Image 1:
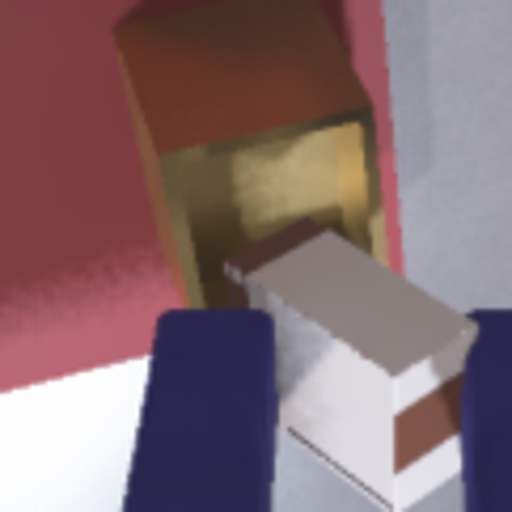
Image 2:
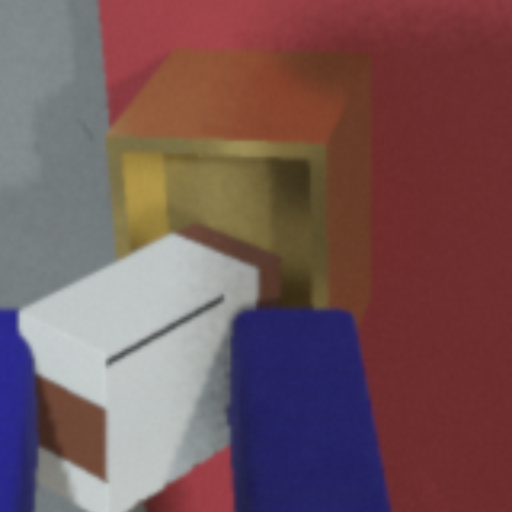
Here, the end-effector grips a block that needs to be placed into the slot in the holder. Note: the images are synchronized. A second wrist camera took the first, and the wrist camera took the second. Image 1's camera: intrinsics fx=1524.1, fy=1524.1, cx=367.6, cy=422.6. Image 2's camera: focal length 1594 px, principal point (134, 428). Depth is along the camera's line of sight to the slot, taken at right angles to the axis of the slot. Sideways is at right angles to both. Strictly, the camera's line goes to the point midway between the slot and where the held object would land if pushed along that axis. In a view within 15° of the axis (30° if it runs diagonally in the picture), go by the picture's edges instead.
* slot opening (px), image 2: (220, 274)
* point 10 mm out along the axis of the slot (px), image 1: (311, 310)
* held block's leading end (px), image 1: (270, 307)
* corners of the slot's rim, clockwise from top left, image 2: (121, 151), (309, 158), (314, 392), (141, 378)
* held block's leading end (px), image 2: (235, 319)
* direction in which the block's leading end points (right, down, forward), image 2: [0.68, -0.41, 0.60]
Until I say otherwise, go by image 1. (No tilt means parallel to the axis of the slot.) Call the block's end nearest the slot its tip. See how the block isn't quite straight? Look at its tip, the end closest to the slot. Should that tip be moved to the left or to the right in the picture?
Right
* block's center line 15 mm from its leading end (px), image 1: (382, 386)
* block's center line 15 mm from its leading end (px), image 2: (119, 386)
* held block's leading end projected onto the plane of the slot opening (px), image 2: (257, 277)
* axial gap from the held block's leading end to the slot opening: 8.3 mm
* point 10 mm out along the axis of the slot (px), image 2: (193, 325)
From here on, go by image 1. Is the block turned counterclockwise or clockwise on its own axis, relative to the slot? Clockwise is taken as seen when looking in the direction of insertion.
clockwise
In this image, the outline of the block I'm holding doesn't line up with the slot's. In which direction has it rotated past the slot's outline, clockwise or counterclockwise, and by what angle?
Clockwise, 5°.
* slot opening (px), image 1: (284, 246)
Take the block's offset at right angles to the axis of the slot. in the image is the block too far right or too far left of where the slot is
too far left
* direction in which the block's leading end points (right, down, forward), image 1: [-0.68, -0.50, 0.53]
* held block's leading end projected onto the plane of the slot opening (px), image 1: (249, 254)
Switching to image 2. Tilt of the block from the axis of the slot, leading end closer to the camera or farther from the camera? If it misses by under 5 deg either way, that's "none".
closer
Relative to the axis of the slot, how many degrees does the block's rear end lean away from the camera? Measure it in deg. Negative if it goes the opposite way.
12
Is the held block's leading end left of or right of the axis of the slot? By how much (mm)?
3.1 mm right
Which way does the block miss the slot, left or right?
right
